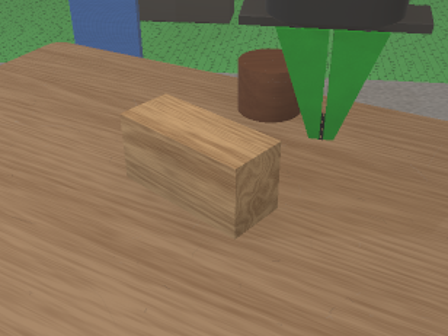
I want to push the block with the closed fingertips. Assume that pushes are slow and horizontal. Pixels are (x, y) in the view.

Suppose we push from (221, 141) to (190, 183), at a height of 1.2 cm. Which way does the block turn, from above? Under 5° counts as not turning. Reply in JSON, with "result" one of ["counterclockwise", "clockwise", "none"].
{"result": "counterclockwise"}
